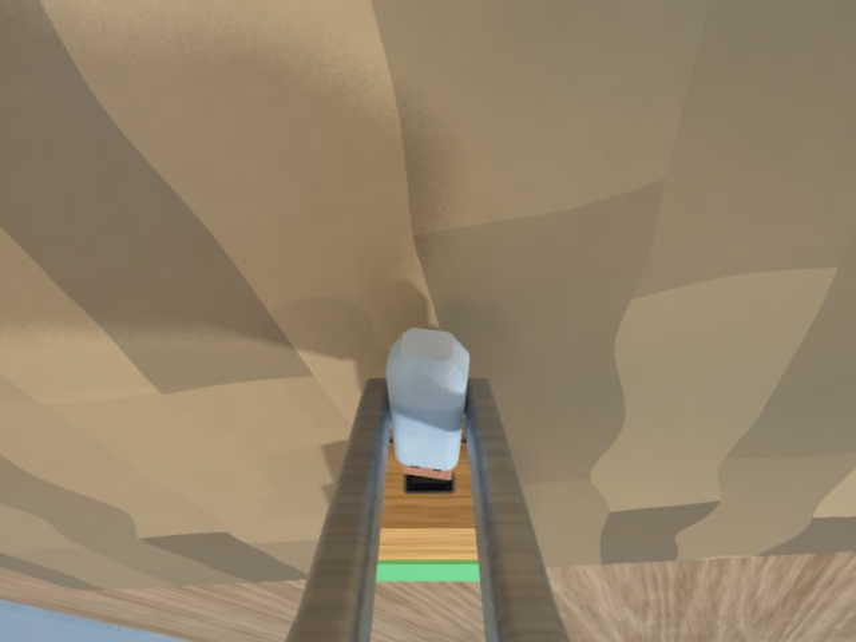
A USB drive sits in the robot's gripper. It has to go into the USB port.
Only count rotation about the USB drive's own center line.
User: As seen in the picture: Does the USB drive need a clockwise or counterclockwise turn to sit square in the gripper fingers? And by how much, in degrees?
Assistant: counterclockwise, 9 deg
